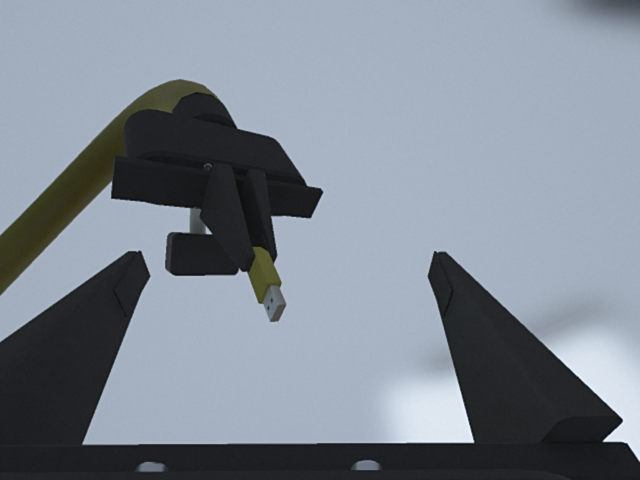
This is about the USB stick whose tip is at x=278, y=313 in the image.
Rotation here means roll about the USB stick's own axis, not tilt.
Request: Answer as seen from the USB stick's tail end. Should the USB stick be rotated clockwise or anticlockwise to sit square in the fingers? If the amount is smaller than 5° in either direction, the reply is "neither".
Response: neither
